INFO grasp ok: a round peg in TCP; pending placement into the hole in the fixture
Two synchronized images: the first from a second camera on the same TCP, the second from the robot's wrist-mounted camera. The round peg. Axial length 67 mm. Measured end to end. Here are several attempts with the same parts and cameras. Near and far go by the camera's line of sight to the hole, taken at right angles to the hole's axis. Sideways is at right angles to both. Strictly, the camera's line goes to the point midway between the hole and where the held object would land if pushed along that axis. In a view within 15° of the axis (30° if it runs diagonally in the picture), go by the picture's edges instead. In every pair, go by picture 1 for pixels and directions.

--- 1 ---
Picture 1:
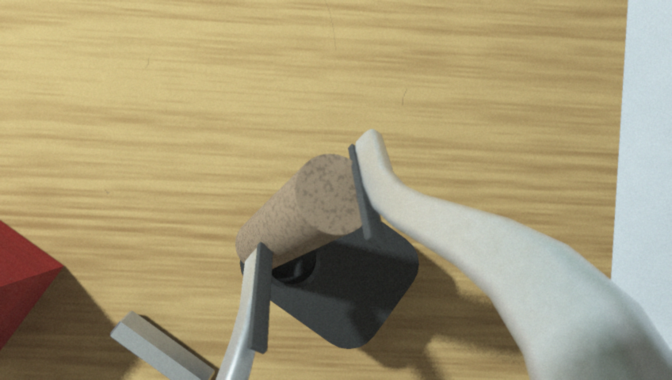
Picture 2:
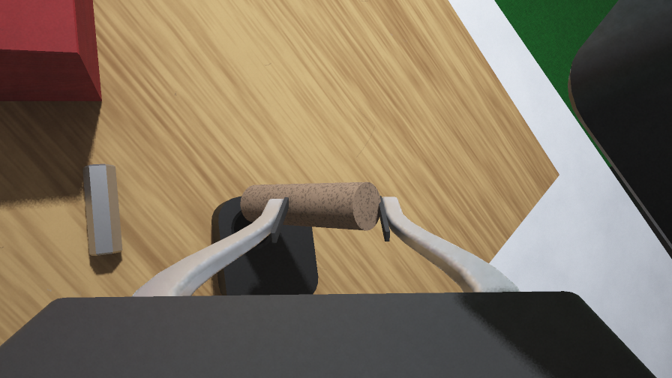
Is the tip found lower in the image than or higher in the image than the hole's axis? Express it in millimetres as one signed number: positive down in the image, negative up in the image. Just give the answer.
-7.5
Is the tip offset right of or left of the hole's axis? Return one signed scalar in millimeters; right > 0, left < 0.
-9.3
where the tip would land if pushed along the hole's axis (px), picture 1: [265, 240]
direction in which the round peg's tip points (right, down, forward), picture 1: [-0.39, 0.27, 0.88]

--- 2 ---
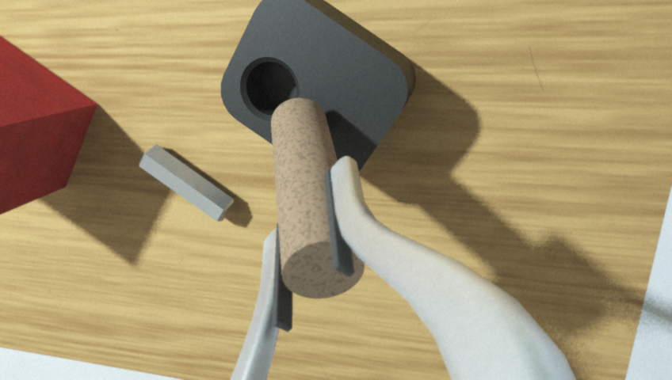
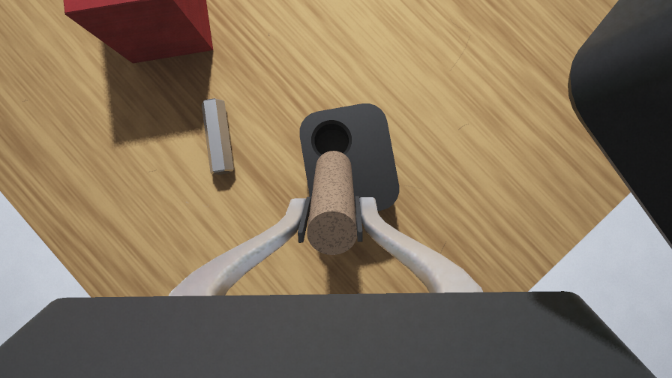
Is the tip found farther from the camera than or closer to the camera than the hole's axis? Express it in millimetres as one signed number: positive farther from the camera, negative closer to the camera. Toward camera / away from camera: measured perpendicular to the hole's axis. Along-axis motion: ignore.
-7.3
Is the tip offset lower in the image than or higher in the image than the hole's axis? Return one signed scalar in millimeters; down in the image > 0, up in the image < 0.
14.5
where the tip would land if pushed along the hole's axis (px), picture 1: [305, 118]
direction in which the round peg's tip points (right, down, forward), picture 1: [-0.15, -0.61, 0.78]

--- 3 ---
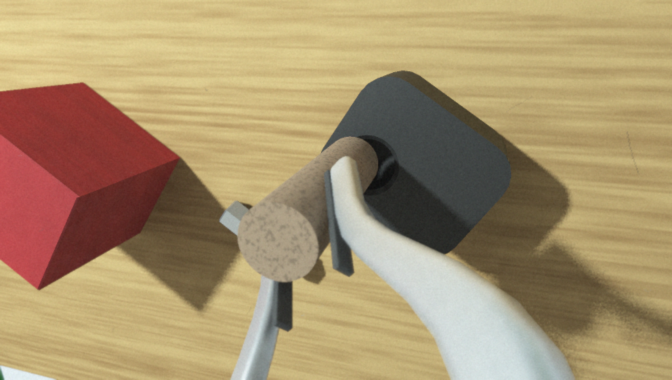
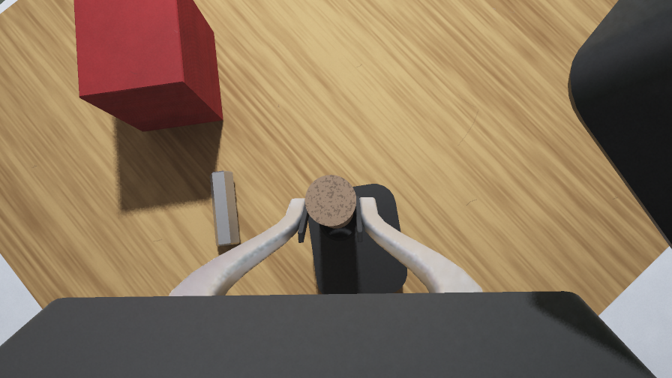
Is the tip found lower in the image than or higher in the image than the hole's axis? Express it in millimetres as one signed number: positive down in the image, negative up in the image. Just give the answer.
-2.0
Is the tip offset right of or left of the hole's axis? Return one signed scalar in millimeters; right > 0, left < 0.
-4.7
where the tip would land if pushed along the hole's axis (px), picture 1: [355, 159]
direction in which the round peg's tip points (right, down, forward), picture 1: [0.26, -0.31, 0.91]

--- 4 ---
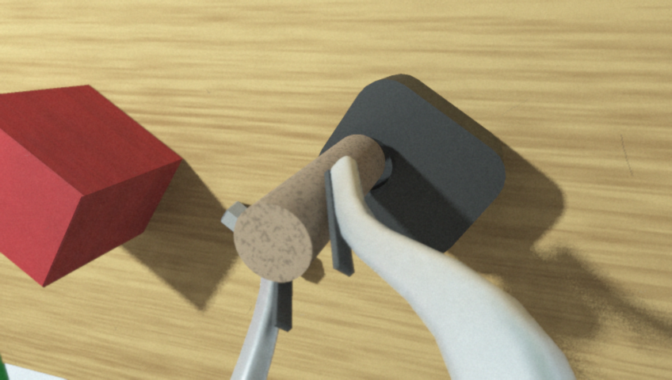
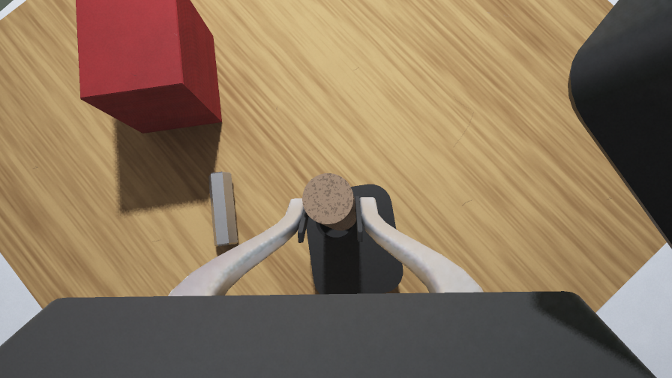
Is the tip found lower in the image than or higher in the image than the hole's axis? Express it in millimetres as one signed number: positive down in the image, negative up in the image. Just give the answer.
-4.1
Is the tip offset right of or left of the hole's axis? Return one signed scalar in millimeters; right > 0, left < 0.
-0.6
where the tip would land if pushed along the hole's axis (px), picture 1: [364, 155]
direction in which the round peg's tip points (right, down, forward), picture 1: [0.32, -0.32, 0.89]
